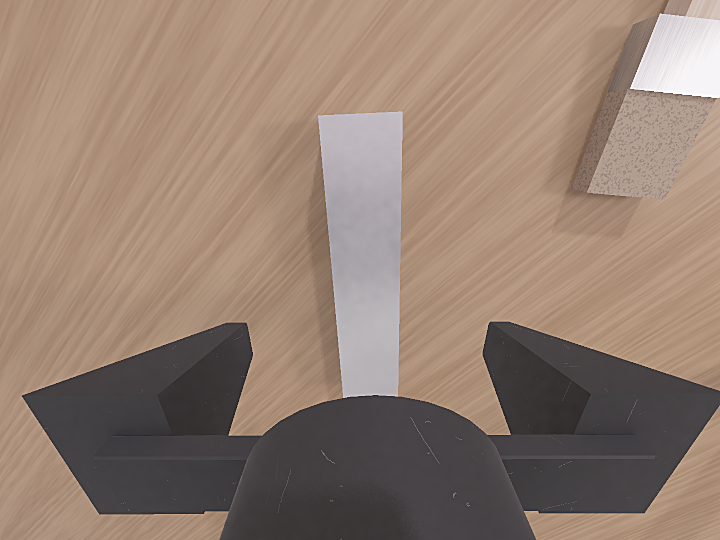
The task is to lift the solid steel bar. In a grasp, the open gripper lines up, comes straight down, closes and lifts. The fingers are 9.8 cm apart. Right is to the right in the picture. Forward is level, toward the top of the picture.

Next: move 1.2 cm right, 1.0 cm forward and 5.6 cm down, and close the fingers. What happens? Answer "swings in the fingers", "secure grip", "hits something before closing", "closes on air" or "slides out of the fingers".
secure grip

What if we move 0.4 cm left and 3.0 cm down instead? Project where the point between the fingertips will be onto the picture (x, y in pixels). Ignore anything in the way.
(358, 301)

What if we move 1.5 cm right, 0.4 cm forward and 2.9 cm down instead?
(396, 296)

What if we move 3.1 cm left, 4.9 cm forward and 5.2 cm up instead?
(213, 301)

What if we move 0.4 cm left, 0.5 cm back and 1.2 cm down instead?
(358, 331)

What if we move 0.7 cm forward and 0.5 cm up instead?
(368, 331)

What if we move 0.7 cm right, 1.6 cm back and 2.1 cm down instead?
(380, 338)

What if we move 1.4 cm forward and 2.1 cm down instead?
(367, 284)
